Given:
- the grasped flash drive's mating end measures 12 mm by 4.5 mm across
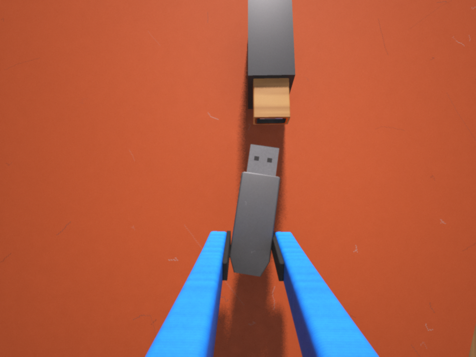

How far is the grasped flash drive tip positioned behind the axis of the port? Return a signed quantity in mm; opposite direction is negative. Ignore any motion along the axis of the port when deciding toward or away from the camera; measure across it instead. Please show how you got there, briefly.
Tip at (264, 147), port at (271, 120)
Gap along the axis ≈ 12.0 mm
Pushed straight in, it lands at (264, 120)
Its miss has a component of 0.7 px toward the viewer
Scale that way ≈ 1.01 px/mm
Offset = 0.7 / 1.01 = 0.7 mm
So: -0.7
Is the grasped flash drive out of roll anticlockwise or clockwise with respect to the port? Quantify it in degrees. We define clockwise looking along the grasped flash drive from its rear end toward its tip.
1 degree clockwise
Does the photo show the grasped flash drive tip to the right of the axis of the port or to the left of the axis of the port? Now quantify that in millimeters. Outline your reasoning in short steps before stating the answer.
Tip at (264, 147), port at (271, 120)
Gap along the axis ≈ 12.0 mm
Pushed straight in, it lands at (264, 120)
Its miss has a component of 7.1 px to the left
Scale that way ≈ 2.37 px/mm
Offset = 7.1 / 2.37 = 3.0 mm
So: 3.0 mm left
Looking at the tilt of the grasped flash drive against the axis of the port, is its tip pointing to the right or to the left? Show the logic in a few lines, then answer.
Tip at (264, 147)
50 mm back along its center line: (247, 271)
If it were straight, that would be at (266, 274)
The difference has a component of 19.4 px to the left
At about 2.63 px/mm, that's 19.4 / 2.63 = 7.4 mm
Its rear end leans asin(7.4 / 50) = 9° that way, so its tip points to the right
So: Right
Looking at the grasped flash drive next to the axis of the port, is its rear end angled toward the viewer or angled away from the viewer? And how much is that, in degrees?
3 degrees away
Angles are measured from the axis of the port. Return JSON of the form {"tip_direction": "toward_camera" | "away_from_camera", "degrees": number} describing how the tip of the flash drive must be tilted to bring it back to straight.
{"tip_direction": "away_from_camera", "degrees": 3}
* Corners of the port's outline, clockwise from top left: (257, 118), (286, 118), (284, 123), (256, 123)
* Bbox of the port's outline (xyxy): [256, 118, 286, 123]
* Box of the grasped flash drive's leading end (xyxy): [250, 143, 279, 150]
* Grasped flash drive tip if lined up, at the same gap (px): (271, 147)
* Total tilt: 9 degrees
